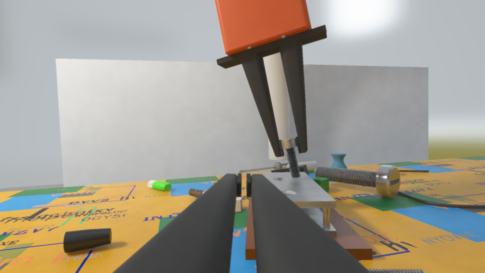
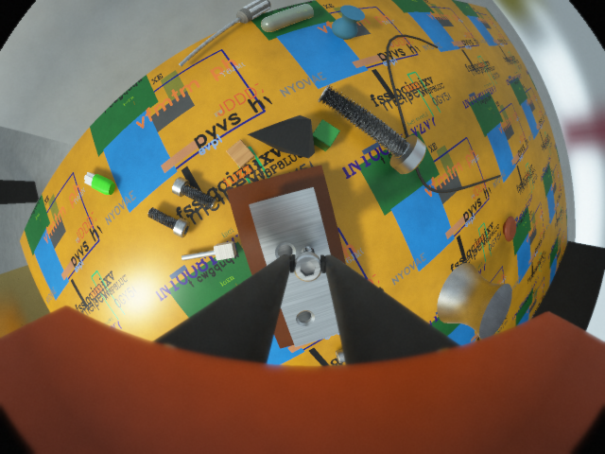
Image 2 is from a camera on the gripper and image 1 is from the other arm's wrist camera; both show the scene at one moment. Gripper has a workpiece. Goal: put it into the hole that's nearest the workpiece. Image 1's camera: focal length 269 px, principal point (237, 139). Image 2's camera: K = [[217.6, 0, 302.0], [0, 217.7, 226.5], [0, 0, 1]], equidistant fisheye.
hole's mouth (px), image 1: (280, 179)
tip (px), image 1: (296, 177)
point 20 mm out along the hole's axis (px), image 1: (279, 159)
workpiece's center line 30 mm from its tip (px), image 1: (290, 148)
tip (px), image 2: (308, 252)
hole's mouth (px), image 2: (285, 252)
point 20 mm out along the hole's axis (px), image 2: (287, 259)
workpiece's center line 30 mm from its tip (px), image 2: (307, 264)
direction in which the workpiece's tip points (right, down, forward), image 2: [0.03, -0.10, 0.99]
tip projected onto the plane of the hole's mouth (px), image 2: (307, 252)
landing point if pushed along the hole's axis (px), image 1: (296, 179)

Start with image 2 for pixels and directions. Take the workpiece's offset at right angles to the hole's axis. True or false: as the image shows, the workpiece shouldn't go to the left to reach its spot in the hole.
False

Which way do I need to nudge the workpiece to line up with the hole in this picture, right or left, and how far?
Left, 16.0 mm

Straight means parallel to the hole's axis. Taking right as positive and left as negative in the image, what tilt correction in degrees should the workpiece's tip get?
-10°

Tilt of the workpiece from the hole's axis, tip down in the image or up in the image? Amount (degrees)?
0°

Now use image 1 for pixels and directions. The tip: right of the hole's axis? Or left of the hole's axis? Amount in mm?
right, 15.8 mm
